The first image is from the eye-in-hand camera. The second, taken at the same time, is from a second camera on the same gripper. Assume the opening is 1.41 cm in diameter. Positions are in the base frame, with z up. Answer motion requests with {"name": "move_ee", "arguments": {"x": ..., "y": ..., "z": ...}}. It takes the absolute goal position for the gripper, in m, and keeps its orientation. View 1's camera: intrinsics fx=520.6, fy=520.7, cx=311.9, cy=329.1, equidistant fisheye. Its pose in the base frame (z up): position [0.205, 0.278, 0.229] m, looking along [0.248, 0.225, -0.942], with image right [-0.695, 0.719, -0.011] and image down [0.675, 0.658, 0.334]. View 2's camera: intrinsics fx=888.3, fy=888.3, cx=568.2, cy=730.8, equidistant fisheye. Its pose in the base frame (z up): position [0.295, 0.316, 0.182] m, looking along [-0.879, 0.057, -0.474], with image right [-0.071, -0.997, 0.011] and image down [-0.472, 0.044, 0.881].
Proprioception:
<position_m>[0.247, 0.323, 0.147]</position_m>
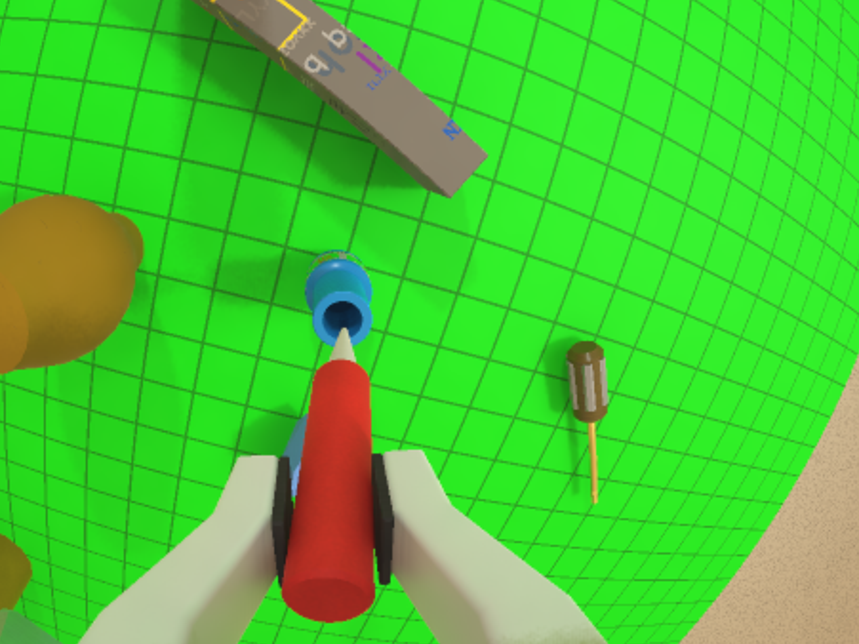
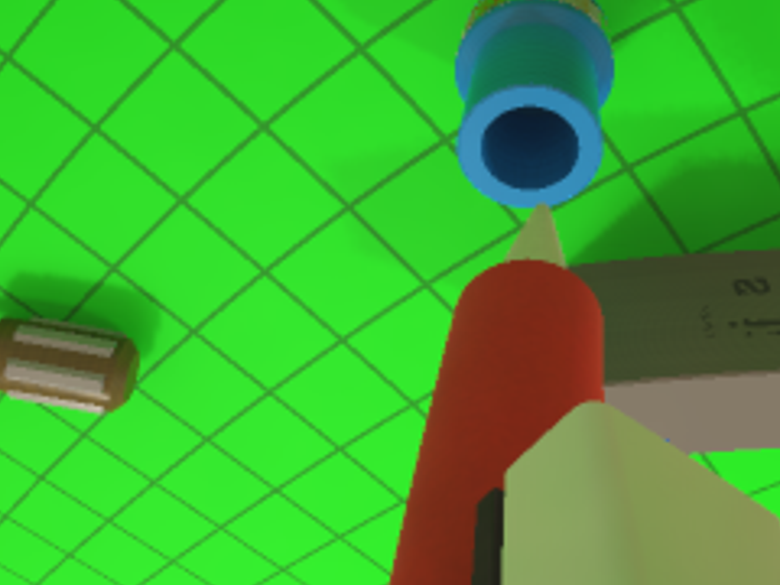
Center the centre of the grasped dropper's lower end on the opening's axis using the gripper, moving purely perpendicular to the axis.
{"name": "move_ee", "arguments": {"x": 0.249, "y": 0.325, "z": 0.147}}

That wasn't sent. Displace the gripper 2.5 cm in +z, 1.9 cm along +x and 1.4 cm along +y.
{"name": "move_ee", "arguments": {"x": 0.266, "y": 0.337, "z": 0.172}}
